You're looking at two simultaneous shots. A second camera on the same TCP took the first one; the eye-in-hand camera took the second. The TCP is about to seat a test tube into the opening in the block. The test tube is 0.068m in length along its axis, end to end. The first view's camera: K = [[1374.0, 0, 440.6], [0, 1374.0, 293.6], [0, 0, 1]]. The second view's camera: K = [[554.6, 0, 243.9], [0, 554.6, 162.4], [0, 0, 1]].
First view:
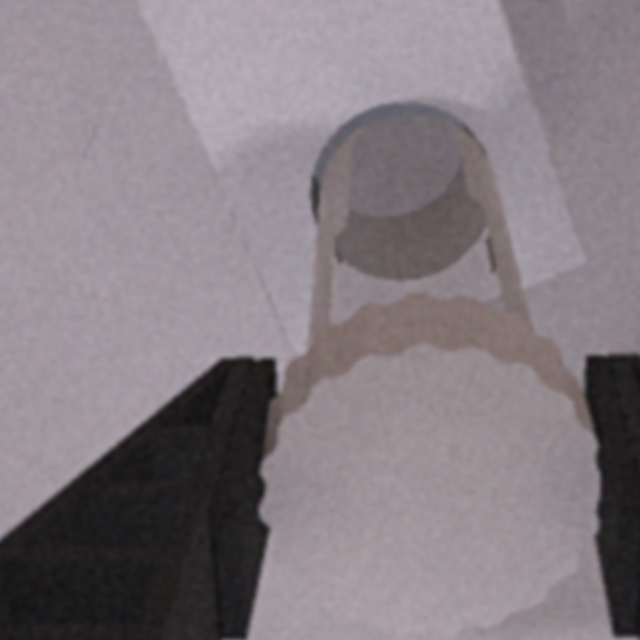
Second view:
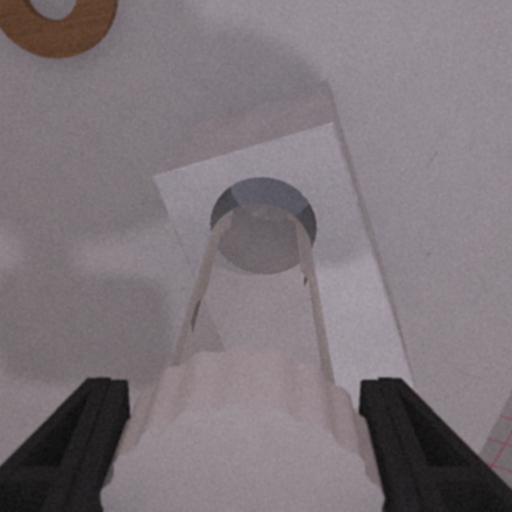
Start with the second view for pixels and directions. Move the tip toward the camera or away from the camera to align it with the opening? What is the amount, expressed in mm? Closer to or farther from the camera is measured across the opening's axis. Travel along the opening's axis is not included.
Toward, 2 mm
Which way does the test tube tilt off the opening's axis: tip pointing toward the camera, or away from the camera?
Away
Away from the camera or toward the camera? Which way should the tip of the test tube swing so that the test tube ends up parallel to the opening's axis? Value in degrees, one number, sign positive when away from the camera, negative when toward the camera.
-6
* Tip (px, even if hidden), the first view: (409, 197)
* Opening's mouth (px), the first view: (403, 193)
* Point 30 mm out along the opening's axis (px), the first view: (427, 265)
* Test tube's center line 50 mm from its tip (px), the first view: (424, 389)
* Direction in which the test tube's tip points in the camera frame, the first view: [-0.05, -0.42, 0.91]
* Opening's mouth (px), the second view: (262, 227)
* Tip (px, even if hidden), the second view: (259, 251)
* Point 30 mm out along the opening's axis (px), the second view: (248, 300)
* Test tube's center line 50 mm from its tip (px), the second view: (249, 405)
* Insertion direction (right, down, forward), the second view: [0.12, -0.32, 0.94]
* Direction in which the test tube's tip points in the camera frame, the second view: [0.05, -0.24, 0.97]
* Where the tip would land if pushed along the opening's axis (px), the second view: (262, 234)
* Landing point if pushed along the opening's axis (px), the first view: (403, 180)
